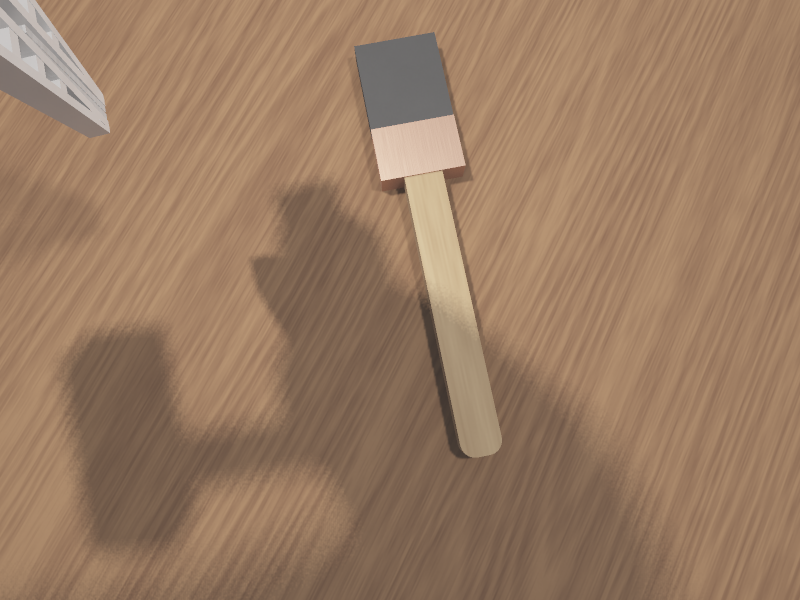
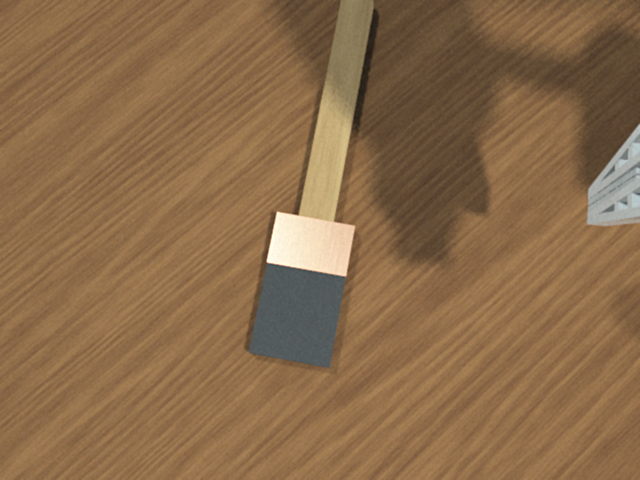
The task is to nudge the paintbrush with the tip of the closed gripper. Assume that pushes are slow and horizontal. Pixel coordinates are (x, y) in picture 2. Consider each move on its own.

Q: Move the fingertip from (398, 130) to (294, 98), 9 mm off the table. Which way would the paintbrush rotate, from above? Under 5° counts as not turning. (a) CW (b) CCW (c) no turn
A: b

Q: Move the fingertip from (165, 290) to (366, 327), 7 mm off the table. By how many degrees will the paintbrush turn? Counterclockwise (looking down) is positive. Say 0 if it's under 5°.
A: 28

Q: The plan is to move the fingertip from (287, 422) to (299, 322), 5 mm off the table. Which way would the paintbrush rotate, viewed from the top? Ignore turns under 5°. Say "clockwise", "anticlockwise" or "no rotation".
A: no rotation

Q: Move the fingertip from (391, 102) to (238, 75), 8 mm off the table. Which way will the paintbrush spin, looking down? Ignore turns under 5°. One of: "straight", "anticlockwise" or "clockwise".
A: anticlockwise

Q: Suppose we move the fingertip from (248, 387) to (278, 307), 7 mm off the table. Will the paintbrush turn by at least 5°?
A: No.
